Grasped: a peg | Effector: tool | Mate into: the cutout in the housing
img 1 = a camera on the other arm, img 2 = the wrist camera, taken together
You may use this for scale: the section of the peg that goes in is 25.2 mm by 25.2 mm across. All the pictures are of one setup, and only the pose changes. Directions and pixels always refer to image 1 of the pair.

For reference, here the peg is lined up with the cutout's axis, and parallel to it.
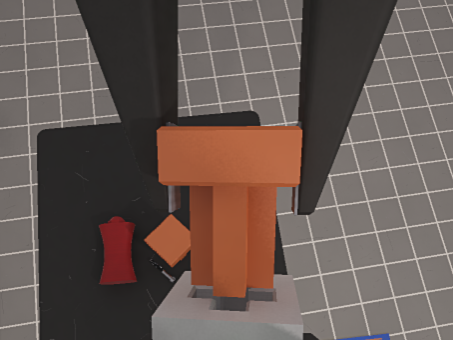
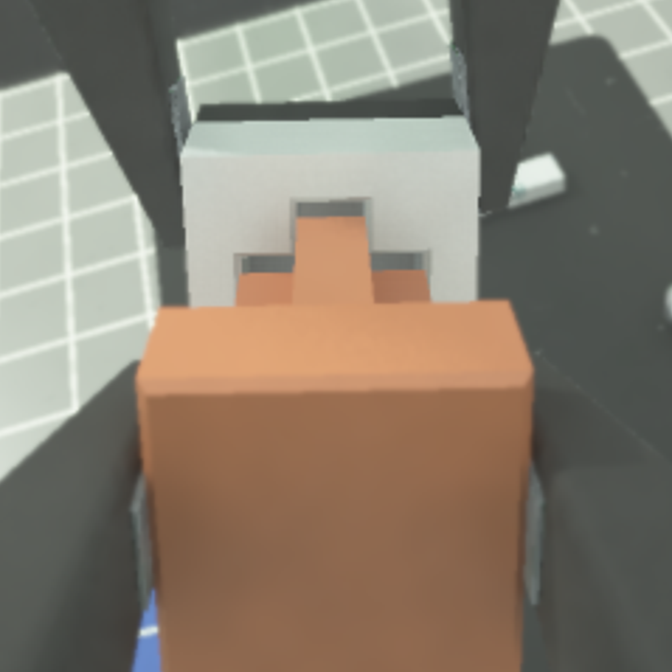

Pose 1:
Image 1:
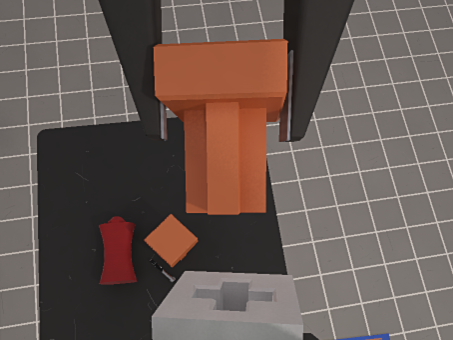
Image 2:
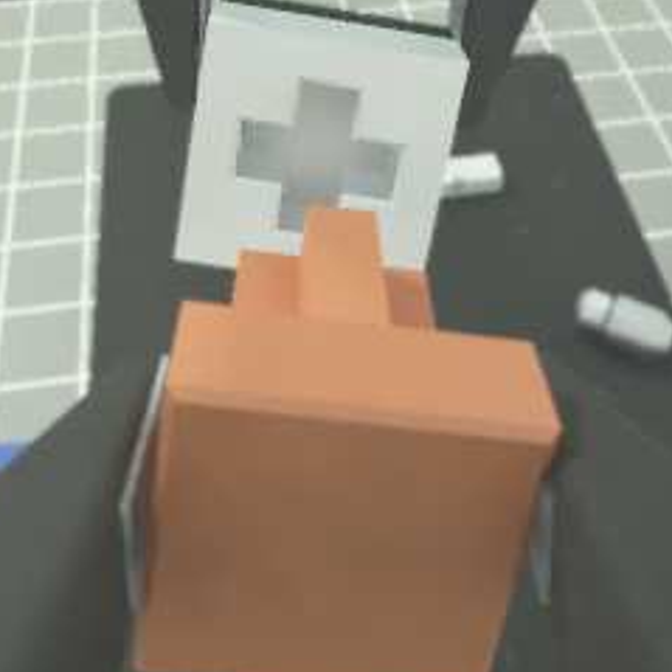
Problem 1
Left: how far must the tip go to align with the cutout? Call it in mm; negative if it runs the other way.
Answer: -2

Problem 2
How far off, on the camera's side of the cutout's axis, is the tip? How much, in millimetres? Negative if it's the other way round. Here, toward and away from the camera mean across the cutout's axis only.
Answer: -8

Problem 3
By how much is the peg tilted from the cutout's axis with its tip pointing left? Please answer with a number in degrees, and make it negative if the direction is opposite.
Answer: -0.9

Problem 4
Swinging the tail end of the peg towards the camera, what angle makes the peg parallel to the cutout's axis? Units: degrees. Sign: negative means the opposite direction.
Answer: 5.2
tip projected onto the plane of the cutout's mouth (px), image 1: (226, 283)
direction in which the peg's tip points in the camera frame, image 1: [0.01, 0.99, 0.13]

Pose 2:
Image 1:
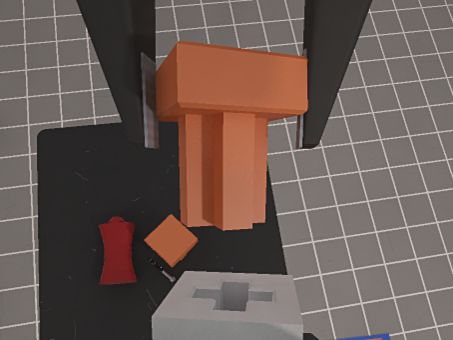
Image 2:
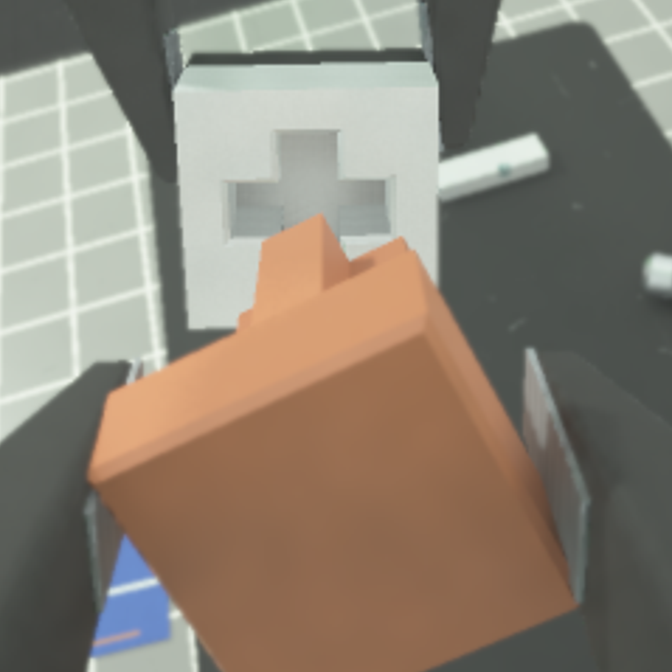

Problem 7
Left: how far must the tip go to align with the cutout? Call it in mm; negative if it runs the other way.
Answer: -3

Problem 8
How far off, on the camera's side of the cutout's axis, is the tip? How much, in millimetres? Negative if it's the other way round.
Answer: -4

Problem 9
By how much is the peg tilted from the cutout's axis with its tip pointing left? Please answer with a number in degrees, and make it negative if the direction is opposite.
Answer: 0.0

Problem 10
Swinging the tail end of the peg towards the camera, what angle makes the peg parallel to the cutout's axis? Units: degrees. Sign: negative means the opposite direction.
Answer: 0.0
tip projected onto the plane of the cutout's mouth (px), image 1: (222, 288)
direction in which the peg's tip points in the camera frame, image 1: [-0.01, 0.97, 0.22]

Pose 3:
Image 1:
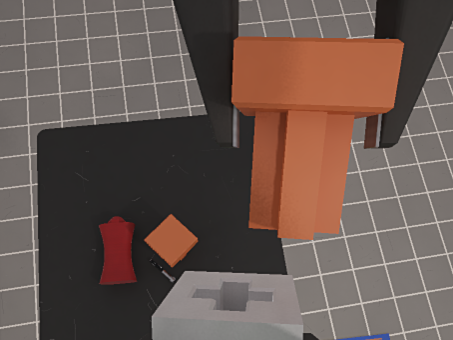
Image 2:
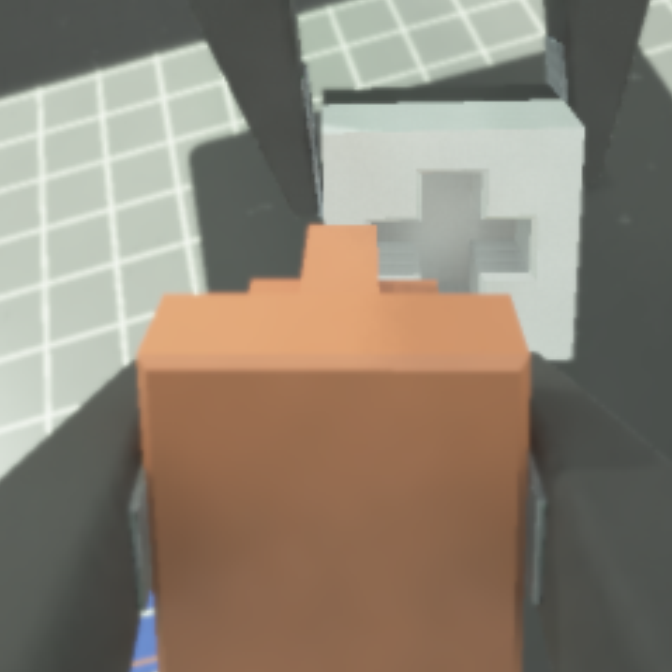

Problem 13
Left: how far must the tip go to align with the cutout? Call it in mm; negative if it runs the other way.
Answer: 18

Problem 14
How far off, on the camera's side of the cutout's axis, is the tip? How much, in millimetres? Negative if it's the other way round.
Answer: 2

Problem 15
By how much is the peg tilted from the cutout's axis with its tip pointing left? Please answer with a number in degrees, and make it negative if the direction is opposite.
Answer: 2.3

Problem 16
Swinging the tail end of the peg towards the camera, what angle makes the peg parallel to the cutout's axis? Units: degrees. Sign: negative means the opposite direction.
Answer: -3.5
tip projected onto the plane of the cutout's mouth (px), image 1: (288, 297)
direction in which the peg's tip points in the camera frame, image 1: [-0.04, 0.96, 0.29]
